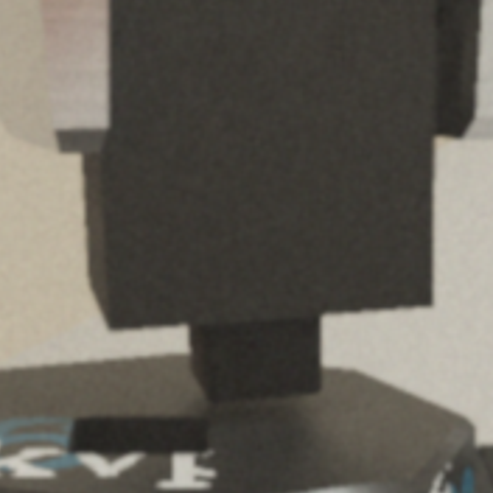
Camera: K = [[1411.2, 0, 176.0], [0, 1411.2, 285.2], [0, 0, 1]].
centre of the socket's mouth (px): [139, 435]
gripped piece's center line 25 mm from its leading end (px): [244, 43]
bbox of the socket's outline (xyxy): [63, 416, 211, 455]
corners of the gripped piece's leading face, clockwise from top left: [191, 371], [294, 363], [321, 394], [209, 403]
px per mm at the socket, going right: 14.7
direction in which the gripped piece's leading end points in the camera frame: [0.04, 0.97, 0.23]
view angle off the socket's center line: 74°
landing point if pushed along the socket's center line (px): [253, 397]
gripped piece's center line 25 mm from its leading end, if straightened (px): [257, 42]
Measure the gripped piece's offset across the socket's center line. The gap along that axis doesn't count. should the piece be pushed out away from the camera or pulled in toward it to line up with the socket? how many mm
pulled in toward the camera, 10.2 mm
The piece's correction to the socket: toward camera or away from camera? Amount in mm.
Toward camera, 10.2 mm.
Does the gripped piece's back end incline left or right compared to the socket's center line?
left
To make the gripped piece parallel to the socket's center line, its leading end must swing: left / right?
left
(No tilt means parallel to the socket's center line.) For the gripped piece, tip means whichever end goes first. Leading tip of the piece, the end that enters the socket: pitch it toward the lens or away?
Toward the lens
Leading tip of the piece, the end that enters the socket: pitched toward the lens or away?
Away
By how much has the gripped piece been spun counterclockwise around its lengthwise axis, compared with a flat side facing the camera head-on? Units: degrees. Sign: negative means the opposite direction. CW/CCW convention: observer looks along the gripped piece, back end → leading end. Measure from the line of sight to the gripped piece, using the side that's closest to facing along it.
11
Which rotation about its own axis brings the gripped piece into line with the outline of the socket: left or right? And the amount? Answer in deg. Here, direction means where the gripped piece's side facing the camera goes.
left, 9°
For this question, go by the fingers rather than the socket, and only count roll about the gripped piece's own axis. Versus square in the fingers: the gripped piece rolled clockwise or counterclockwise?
clockwise
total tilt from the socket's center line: 4°
